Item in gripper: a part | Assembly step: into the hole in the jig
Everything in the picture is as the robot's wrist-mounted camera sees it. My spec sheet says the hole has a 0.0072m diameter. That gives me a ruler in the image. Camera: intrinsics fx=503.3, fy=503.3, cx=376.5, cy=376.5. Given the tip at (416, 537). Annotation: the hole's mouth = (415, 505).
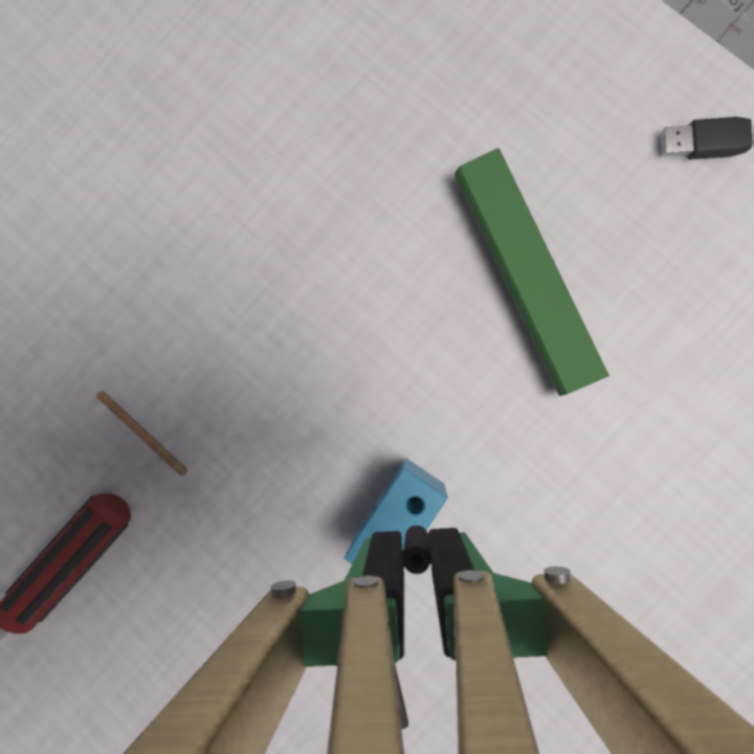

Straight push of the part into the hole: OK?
Not yet. Move the part 1.5 mm left and 3.6 mm down in the image. Then slide it straight in.
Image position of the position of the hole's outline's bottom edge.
(415, 514)
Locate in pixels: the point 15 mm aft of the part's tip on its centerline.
(416, 553)
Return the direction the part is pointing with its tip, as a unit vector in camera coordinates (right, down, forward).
[0.08, 0.04, 1.00]
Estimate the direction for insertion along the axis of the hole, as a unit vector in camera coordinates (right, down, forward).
[0.09, 0.05, 0.99]
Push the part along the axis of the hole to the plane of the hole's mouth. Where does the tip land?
(418, 496)
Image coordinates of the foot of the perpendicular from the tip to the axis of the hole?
(411, 550)
